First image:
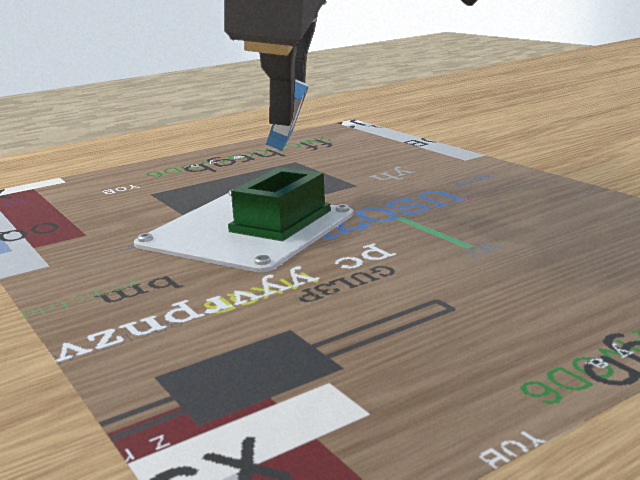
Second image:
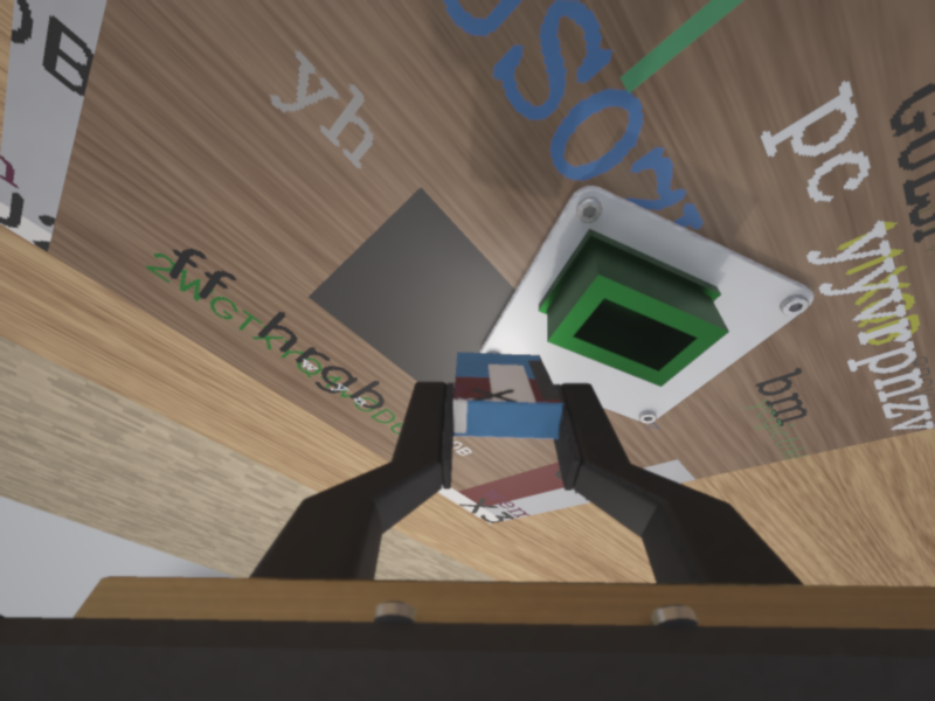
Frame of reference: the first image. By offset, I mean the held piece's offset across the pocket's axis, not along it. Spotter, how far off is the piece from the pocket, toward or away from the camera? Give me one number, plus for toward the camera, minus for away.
-38.4 mm
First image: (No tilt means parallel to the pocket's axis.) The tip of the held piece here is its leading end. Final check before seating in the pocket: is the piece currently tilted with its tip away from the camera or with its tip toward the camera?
It is tilted with its tip 13.2° away from the camera.
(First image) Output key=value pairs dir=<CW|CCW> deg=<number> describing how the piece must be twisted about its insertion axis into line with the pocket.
dir=CW deg=20.8
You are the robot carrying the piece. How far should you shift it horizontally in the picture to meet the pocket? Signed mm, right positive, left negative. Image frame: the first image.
-1.6 mm
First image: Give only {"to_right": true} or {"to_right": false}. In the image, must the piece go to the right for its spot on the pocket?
{"to_right": false}
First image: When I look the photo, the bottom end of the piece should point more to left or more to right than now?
right
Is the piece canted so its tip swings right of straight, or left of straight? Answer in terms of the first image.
Left
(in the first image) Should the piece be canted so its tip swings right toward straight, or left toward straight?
Right
